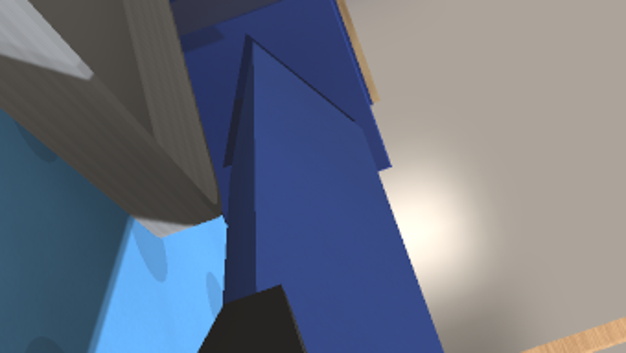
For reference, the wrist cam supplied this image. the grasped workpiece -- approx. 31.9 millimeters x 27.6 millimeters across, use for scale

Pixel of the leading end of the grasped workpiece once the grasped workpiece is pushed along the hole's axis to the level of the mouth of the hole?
(280, 106)
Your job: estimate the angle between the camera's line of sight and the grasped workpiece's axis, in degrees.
18
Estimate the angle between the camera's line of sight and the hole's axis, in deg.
17
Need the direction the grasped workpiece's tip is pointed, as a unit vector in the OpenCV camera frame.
[-0.02, -0.22, 0.97]
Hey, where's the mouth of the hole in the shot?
(274, 108)
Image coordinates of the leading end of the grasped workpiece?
(281, 114)
